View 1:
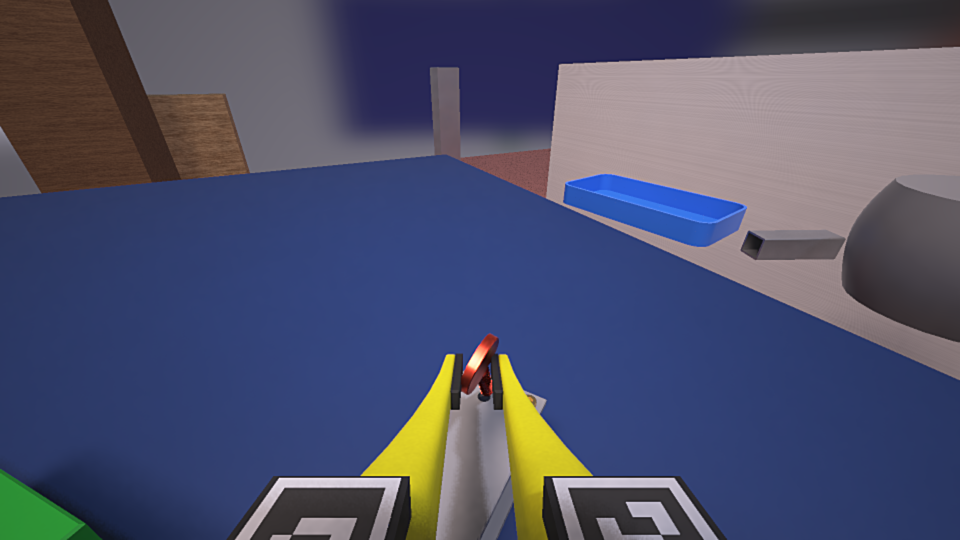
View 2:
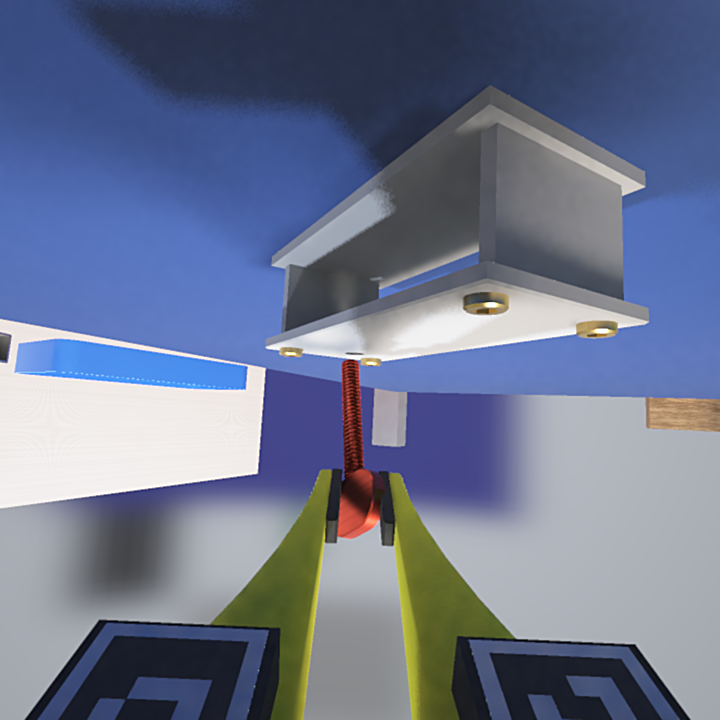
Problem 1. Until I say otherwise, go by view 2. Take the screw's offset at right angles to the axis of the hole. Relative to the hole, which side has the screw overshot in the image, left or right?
Left
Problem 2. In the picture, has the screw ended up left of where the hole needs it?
Yes
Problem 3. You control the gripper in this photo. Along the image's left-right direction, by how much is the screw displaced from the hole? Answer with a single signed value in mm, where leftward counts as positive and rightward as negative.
+1 mm
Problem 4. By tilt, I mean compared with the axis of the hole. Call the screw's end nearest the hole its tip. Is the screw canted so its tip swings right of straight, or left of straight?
Left
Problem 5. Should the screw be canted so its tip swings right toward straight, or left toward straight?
Right
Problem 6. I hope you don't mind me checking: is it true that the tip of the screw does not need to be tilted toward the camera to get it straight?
No
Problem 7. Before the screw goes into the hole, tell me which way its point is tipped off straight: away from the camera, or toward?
Away
